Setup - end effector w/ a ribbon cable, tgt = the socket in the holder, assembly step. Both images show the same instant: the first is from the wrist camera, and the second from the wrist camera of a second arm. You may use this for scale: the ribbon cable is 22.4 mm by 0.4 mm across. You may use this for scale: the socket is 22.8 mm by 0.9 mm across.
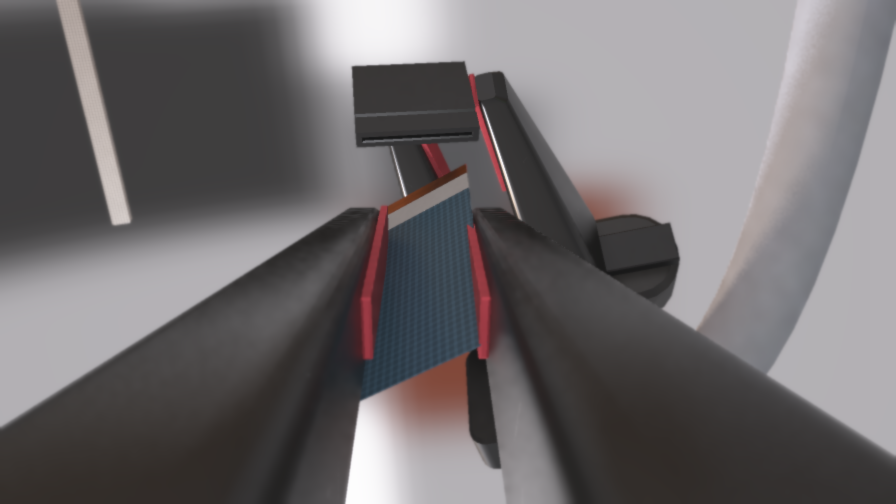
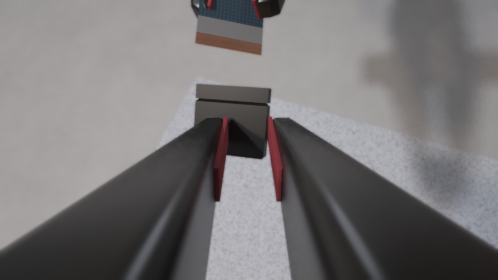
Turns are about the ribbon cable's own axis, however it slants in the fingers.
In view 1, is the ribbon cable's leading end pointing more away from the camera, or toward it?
Away

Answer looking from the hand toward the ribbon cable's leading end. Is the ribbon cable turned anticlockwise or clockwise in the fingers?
Anticlockwise

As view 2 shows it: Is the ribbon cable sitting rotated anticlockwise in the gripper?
No
